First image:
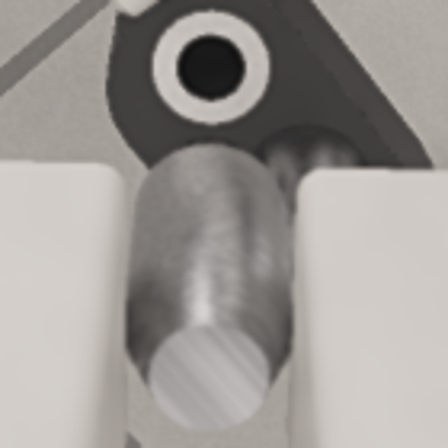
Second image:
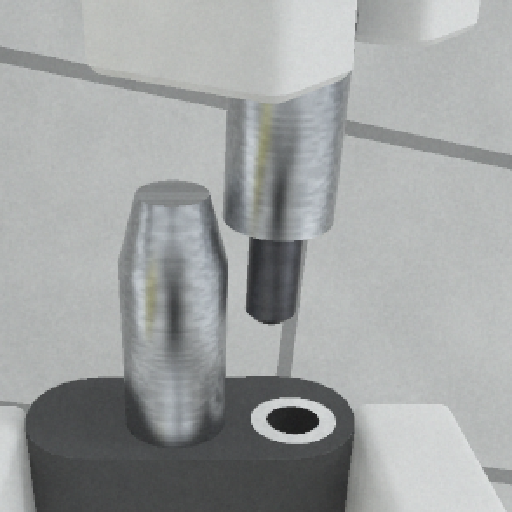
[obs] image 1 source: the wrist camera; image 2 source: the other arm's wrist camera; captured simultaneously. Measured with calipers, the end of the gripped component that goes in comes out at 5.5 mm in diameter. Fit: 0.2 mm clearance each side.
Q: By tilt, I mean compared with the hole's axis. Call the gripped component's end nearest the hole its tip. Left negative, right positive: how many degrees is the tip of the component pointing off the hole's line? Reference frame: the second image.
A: -2°
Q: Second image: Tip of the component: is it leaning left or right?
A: Left.
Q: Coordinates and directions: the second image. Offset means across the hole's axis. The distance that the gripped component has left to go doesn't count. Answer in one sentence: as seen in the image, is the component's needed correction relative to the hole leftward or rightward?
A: Its needed correction is rightward.
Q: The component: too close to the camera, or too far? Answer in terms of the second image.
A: Too far
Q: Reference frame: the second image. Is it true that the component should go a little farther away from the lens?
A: No
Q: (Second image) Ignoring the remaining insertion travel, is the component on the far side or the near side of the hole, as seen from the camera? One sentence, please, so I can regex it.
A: It is on the far side.
